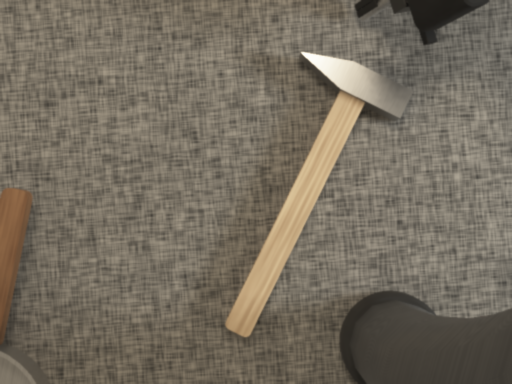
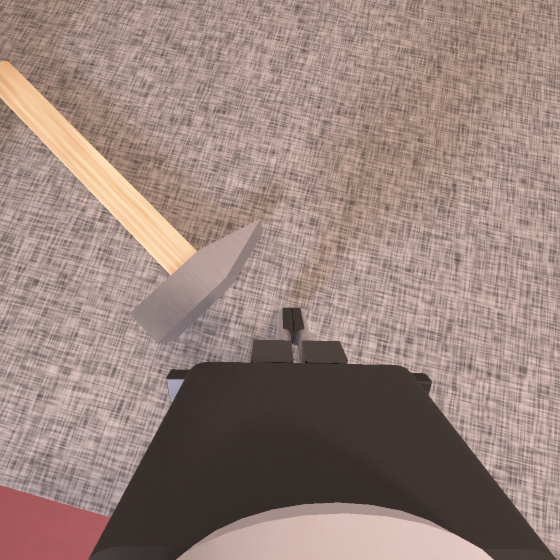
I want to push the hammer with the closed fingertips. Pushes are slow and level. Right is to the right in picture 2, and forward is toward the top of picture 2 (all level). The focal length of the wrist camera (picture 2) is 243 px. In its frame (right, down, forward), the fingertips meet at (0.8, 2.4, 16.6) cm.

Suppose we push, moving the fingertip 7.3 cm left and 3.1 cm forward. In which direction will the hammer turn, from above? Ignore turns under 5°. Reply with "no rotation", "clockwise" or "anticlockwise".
no rotation
